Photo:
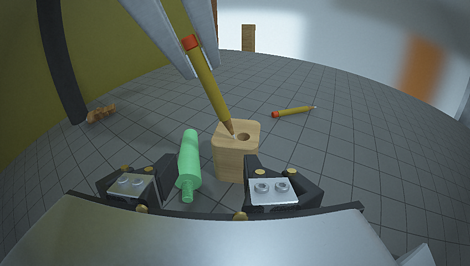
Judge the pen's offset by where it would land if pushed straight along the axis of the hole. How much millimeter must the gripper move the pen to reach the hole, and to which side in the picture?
7 mm to the right

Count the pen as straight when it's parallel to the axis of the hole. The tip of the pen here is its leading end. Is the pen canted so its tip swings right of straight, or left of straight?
Right

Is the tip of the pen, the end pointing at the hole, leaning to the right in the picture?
Yes

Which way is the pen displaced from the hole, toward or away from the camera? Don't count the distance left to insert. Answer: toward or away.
toward
